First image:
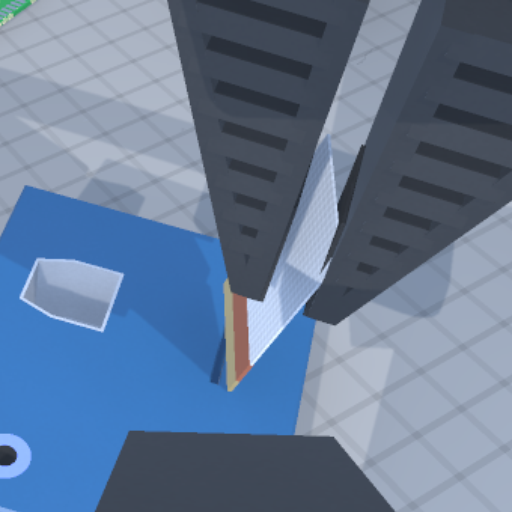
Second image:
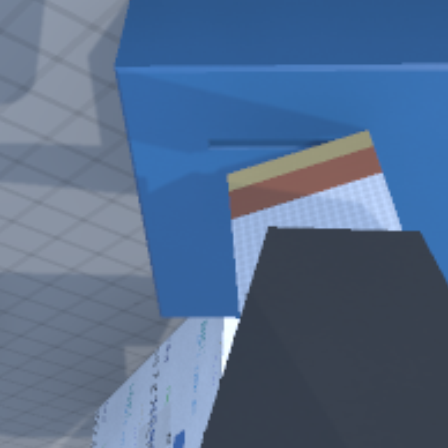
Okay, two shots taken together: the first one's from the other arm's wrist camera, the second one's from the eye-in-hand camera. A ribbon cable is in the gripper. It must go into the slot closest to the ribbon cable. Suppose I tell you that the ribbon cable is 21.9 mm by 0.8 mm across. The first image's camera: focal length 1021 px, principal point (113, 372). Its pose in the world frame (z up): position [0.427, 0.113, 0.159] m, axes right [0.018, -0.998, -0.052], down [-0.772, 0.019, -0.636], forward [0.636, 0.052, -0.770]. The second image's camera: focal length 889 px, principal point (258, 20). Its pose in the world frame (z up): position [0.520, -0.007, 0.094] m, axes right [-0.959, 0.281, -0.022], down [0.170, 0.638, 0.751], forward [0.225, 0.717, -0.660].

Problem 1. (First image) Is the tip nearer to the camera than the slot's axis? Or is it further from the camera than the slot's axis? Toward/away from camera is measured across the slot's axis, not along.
Nearer
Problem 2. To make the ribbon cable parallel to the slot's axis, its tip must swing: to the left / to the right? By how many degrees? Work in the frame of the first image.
11° right
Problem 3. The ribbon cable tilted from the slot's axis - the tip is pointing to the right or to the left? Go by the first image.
Left
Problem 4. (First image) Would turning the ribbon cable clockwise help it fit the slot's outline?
Yes.
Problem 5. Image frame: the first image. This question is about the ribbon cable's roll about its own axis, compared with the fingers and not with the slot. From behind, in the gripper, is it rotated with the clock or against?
against
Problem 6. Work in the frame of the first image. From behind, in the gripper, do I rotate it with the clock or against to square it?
with
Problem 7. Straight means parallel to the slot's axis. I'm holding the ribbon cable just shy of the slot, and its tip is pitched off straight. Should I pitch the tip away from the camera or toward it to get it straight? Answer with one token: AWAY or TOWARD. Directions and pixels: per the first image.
TOWARD
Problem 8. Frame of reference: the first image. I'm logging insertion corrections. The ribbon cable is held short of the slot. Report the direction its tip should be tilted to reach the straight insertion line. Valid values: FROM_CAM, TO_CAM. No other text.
TO_CAM
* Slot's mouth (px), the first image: (227, 334)
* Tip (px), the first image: (227, 336)
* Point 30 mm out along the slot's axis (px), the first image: (267, 215)
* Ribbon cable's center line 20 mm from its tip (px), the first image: (271, 277)
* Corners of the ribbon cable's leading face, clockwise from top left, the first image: (223, 284), (227, 284), (231, 390), (227, 390)
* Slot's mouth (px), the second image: (284, 144)
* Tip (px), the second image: (298, 154)
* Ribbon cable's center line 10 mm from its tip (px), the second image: (307, 197)
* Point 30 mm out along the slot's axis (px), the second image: (282, 321)
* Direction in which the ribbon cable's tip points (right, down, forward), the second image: [-0.08, -0.46, 0.88]
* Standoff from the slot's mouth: 2.0 mm
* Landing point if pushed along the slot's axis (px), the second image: (298, 144)
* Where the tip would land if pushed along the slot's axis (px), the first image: (225, 343)
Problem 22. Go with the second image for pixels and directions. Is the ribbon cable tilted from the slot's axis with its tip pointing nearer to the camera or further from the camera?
Further
